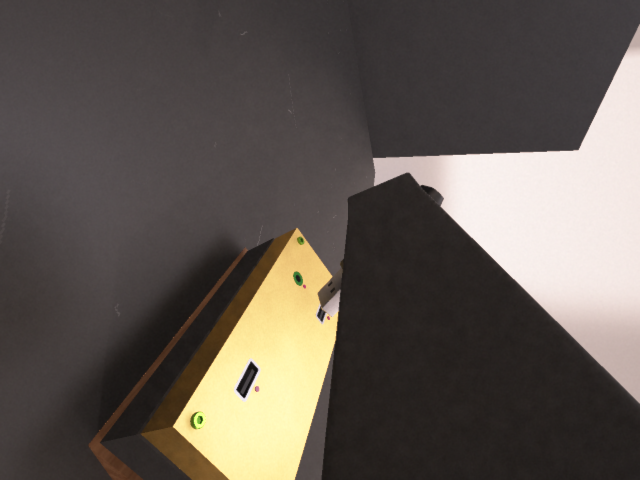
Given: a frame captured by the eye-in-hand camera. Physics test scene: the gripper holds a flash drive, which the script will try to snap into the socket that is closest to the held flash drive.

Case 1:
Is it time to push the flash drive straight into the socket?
Not yet. Swing the flash drive's rear end 27° down in the image and 16° closer to the camera, pivoting on its leading end. Shift the flash drive 15.1 mm down in the image. Then guide it straight in.
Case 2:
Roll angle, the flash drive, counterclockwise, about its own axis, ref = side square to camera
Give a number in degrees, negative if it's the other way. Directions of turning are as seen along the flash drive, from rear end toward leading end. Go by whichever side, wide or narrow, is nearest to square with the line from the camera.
22
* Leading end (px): (324, 304)
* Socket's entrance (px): (247, 379)
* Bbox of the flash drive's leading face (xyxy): [316, 293, 332, 317]
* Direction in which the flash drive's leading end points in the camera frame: [-0.68, 0.73, 0.08]
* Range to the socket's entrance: 14.0 cm
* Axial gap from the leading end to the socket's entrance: 38.5 mm
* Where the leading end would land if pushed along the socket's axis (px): (236, 335)
